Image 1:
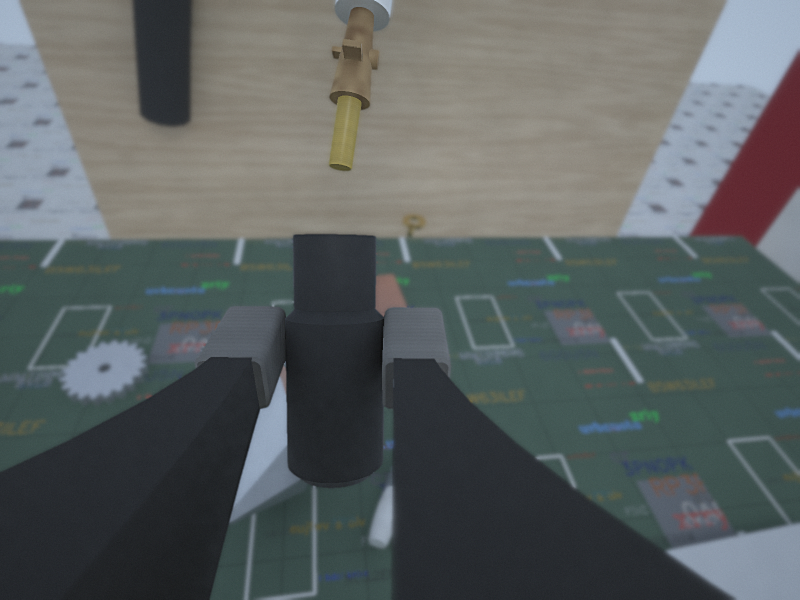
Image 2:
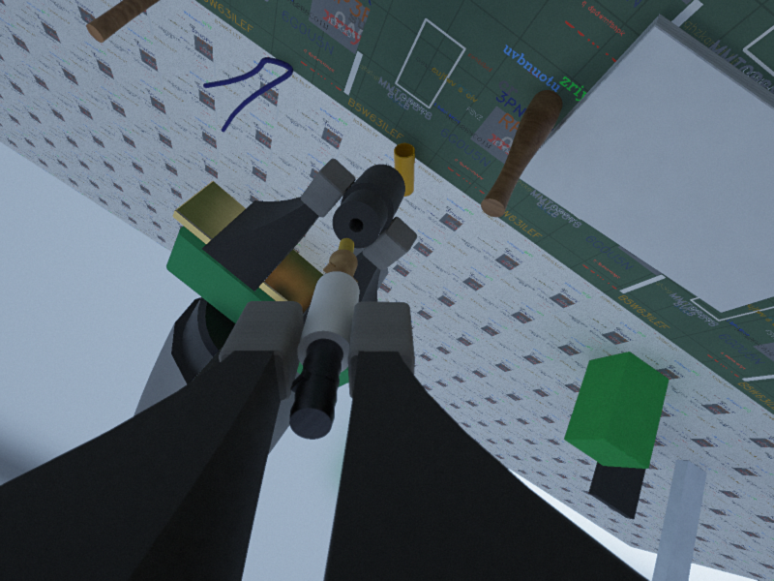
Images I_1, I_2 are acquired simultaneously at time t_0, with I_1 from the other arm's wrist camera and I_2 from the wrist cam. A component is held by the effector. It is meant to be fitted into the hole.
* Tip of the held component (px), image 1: (340,167)
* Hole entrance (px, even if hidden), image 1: (334,235)
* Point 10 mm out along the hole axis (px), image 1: (334,177)
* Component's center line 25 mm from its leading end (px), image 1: (360,25)
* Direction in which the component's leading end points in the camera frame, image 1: [-0.14, 0.99, -0.02]
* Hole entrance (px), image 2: (356,225)
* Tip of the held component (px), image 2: (346,244)
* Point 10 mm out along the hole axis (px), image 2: (347,237)
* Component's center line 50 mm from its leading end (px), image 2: (324,353)
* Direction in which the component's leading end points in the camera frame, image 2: [0.00, -0.47, 0.88]
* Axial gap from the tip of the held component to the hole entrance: 11.5 mm
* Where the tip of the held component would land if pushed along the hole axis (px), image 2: (356,230)
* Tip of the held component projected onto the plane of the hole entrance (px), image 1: (340,235)

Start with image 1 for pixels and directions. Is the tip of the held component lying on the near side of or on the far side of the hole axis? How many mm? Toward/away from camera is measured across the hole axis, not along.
Near side, 1.2 mm

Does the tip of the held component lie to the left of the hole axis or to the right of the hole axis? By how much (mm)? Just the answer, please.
Right, 0.9 mm

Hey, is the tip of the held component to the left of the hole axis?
No

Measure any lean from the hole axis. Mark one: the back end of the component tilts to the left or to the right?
right

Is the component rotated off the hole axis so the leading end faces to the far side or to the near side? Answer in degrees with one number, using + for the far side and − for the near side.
-6

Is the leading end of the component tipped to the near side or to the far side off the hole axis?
Near side
